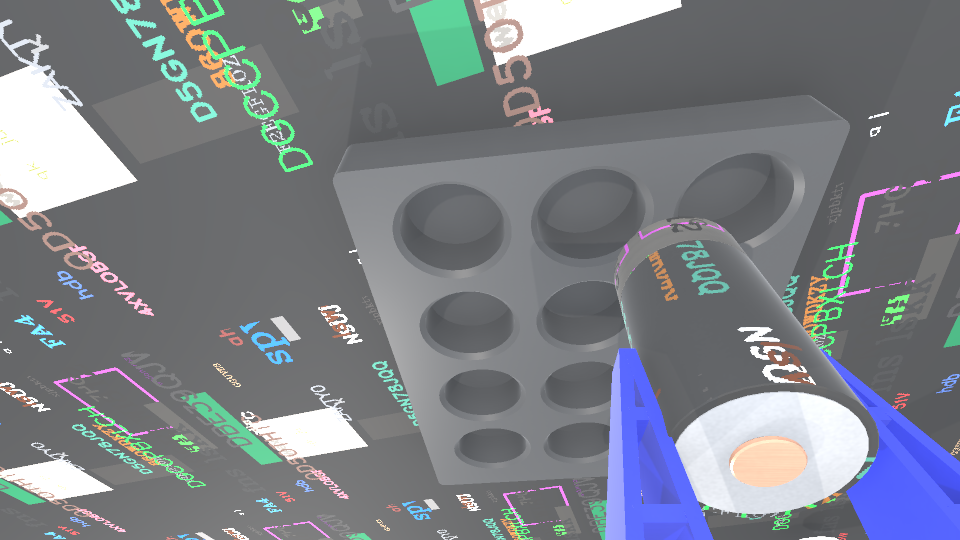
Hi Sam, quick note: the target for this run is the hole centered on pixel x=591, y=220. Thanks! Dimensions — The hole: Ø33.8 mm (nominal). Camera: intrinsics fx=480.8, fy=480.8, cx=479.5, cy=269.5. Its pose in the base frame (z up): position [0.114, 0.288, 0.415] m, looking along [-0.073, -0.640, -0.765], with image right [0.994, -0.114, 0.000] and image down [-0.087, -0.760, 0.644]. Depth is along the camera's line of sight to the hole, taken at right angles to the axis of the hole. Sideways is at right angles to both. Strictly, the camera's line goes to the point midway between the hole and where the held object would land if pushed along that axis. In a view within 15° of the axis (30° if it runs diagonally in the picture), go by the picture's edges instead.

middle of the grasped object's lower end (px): (675, 271)
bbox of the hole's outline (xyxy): [537, 172, 647, 262]
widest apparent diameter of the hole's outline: 112 px
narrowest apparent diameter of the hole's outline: 87 px
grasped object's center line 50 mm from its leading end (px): (741, 408)
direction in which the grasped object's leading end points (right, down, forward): [0.11, -0.50, 0.86]
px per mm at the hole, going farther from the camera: 2.6
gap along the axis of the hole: 24.0 mm
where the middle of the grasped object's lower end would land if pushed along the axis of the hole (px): (651, 221)
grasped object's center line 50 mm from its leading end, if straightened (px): (755, 437)
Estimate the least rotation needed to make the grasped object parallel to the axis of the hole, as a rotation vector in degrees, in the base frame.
[10, 5, 0]
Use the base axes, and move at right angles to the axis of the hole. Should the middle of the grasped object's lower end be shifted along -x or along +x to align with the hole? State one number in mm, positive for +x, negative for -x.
-18.6
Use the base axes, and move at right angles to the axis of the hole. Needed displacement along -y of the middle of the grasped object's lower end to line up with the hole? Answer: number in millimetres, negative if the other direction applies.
-2.4
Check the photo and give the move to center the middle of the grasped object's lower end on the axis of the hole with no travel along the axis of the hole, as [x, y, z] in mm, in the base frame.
[-18.6, 2.4, 0.0]
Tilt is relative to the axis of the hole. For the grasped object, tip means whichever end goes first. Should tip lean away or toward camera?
toward
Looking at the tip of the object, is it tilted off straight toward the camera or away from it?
Away
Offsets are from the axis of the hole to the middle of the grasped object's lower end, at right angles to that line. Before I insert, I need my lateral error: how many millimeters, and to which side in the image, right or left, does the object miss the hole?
16.5 mm, right
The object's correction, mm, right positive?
-16.5 mm
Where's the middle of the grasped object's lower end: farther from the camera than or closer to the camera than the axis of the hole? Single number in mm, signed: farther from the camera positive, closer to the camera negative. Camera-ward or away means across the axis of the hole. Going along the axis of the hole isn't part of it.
8.9
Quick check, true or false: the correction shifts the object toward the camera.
True
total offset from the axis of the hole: 18.7 mm
